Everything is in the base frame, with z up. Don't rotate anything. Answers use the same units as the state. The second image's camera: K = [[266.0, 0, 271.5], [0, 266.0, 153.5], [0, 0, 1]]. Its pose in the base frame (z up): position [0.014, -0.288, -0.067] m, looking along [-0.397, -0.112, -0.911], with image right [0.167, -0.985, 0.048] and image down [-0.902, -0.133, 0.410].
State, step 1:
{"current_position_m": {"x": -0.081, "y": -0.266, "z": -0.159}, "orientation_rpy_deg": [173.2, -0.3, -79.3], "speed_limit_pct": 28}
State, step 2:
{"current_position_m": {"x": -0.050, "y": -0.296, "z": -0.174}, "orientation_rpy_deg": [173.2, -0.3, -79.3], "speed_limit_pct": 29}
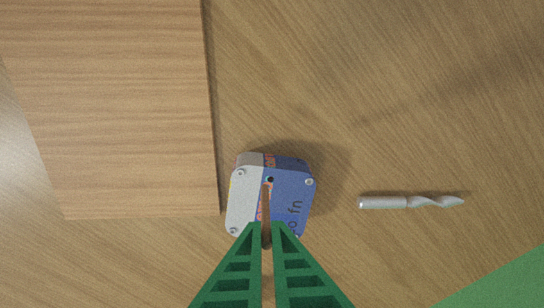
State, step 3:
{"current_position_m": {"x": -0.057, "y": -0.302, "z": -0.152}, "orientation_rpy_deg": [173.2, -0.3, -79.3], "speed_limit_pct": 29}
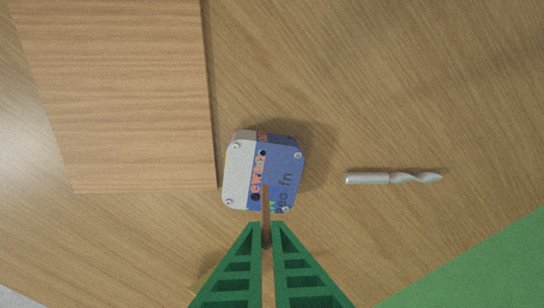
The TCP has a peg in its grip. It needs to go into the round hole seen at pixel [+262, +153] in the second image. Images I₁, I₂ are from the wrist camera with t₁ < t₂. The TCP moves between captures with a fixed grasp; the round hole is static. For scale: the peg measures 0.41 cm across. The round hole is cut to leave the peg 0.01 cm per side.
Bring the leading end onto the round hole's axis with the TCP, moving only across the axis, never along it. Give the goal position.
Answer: {"x": -0.057, "y": -0.302, "z": -0.152}
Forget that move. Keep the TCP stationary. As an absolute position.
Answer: {"x": -0.057, "y": -0.302, "z": -0.152}
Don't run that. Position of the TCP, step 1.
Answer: {"x": -0.081, "y": -0.266, "z": -0.159}
